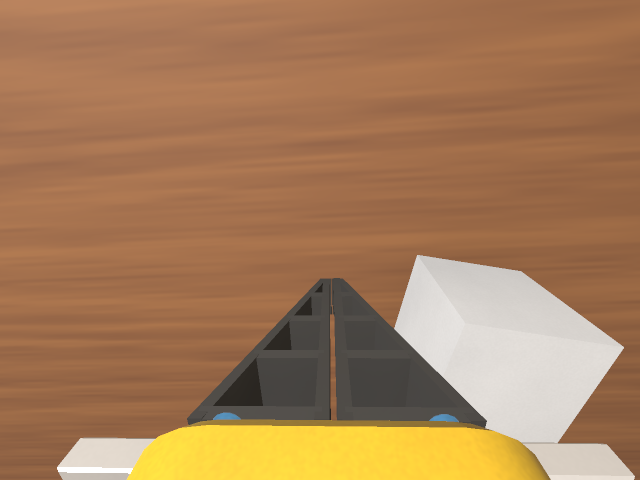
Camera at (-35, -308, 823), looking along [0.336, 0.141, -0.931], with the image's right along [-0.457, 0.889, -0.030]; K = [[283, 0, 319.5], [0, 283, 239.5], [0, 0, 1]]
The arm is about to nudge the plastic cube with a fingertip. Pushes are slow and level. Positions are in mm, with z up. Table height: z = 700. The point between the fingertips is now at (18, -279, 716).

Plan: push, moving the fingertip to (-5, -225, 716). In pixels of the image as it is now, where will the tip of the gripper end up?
(468, 292)

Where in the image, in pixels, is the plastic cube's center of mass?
(476, 342)

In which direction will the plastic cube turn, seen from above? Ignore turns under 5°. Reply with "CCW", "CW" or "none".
CW

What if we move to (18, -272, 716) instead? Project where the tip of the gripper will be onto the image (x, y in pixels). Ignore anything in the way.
(345, 288)

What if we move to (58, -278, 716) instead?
(294, 348)

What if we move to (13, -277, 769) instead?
(349, 375)
